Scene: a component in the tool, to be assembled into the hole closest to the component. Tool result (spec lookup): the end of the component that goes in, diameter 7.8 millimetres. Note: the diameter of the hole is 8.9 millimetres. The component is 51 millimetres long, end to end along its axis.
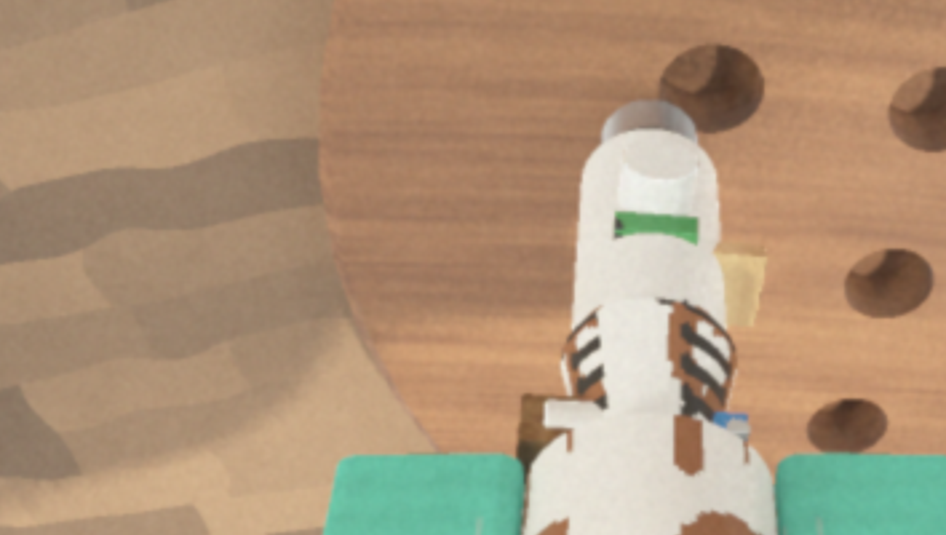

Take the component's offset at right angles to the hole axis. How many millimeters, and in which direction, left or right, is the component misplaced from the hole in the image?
5.6 mm, left

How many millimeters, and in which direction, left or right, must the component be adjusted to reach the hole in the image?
5.6 mm, right

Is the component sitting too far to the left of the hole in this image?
Yes

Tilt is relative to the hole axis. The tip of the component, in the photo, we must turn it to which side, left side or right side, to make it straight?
left

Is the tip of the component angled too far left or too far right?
Too far right

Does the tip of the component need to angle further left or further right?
Further left

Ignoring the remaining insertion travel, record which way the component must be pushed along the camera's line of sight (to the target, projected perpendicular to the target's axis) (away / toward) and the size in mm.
Toward, 1.7 mm
